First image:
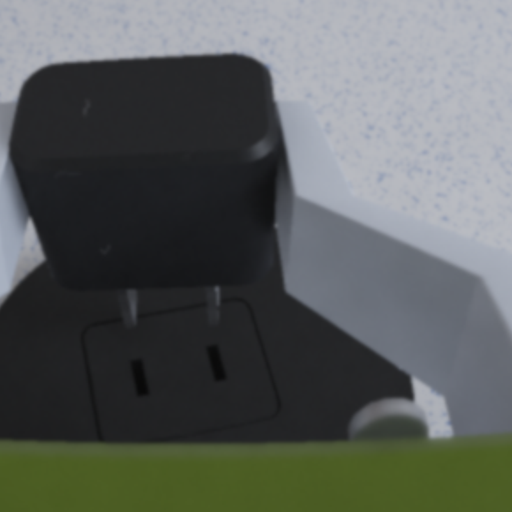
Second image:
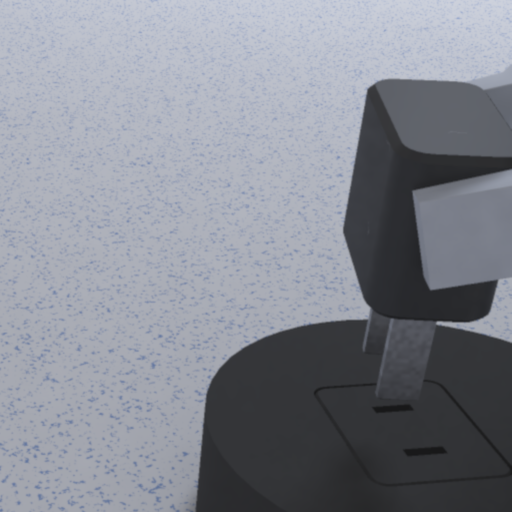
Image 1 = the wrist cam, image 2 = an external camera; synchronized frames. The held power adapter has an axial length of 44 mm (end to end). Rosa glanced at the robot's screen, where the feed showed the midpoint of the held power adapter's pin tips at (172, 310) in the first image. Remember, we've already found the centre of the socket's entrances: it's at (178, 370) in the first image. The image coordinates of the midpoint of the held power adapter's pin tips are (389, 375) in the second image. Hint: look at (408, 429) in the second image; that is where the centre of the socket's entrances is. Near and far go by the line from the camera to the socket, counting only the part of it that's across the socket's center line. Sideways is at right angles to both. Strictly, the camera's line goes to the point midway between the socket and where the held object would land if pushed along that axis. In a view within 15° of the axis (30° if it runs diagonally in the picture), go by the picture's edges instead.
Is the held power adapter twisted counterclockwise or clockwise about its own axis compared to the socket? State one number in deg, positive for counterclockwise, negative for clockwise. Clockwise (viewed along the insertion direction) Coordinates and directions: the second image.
-12.4

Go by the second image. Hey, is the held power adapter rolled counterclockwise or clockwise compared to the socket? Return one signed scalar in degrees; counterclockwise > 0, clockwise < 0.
-12.4

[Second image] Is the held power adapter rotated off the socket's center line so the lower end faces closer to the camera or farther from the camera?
farther

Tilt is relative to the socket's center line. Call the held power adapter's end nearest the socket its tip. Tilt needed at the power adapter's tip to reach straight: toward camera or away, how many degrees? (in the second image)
Toward, 3.2°

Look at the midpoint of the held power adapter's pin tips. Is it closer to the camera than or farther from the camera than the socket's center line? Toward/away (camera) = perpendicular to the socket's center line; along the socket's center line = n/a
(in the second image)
closer

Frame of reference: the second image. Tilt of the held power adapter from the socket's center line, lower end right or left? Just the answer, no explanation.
left
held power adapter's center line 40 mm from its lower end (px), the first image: (145, 127)
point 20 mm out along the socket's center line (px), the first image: (176, 303)
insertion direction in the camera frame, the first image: [0.00, 0.62, 0.78]
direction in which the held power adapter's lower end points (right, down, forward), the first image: [0.06, 0.61, 0.79]
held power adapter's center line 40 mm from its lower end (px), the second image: (439, 141)
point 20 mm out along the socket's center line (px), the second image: (429, 321)
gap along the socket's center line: 11 mm
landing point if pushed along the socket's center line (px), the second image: (379, 430)
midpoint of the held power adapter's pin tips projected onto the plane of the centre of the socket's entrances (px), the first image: (173, 344)
